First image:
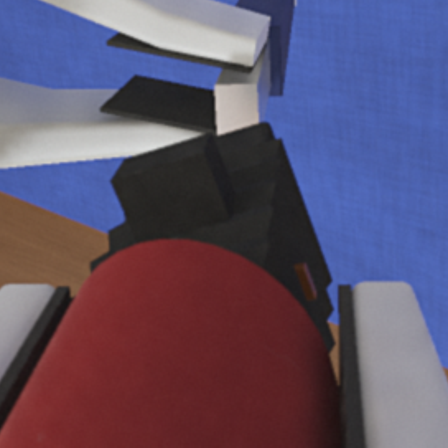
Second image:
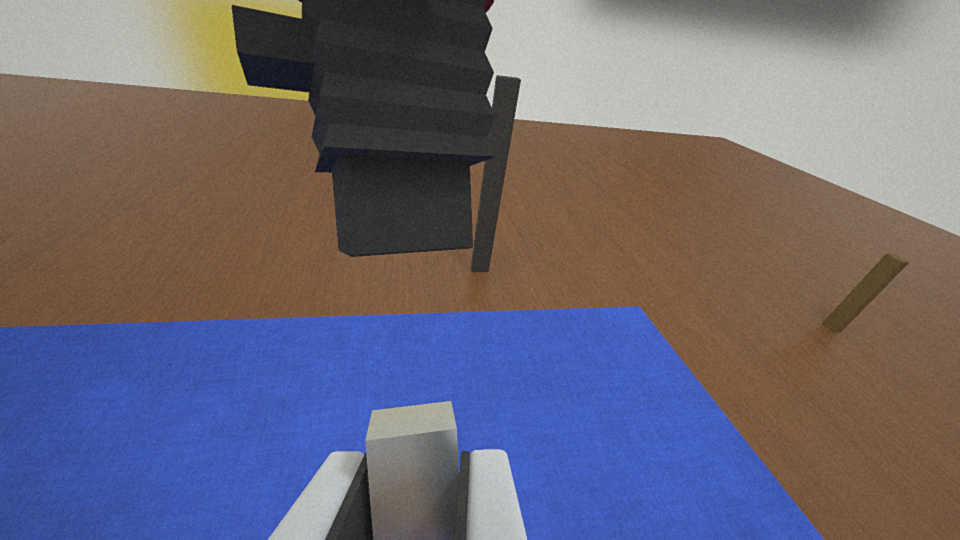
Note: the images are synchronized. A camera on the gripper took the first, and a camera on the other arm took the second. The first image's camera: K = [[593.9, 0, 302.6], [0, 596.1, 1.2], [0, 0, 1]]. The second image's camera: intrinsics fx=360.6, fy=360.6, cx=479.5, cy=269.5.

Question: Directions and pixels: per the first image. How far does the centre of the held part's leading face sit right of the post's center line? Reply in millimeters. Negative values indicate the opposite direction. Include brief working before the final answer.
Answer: Leading end at (246, 182), post at (237, 114)
Gap along the axis ≈ 24.8 mm
Pushed straight on, it lands at (260, 115)
Its miss has a component of 22.7 px right
Scale that way ≈ 5.18 px/mm
Offset = 22.7 / 5.18 = 4.4 mm
Final answer: 4.4
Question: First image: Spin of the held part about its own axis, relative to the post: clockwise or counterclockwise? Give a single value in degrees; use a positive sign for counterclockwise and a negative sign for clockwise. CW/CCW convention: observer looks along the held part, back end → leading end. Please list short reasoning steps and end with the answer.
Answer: Across its leading end, its midline runs from (205, 194) to (287, 170)
Matched to the post, that would run from (203, 182) to (290, 181)
So it's rolled about 17° counterclockwise
Final answer: 17
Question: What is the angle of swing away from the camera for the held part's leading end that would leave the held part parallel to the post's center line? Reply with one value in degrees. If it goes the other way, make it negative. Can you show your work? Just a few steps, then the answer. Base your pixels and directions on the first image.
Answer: If it were straight, the held part would be seen about 30° from end-on
It's seen about 30° from end-on
Its back end leans 30 - 30 = 0°
Final answer: 0
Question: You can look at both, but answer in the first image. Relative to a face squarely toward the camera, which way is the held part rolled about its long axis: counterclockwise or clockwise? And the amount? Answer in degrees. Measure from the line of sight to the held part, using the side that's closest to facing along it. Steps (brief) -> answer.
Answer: Across its leading end, its midline runs from (205, 194) to (287, 170)
Square to the camera, that would run from (203, 173) to (289, 190)
So it's rolled about 30° counterclockwise
Final answer: 30° counterclockwise
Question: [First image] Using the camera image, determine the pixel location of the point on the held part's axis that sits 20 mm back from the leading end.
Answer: (228, 269)
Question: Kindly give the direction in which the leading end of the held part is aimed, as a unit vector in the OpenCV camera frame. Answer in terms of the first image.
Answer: [0.02, -0.22, 0.98]
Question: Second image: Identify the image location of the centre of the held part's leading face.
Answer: (404, 250)
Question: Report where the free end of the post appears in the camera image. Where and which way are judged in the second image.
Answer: (412, 419)
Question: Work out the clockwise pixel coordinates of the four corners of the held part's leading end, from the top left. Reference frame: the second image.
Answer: (337, 251), (442, 245), (475, 248), (349, 257)
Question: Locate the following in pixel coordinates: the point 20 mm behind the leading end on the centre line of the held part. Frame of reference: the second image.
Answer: (395, 111)
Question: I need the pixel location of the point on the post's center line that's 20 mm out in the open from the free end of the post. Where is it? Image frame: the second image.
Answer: (403, 286)
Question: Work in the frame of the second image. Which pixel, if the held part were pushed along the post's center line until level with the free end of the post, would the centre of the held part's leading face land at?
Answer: (413, 404)
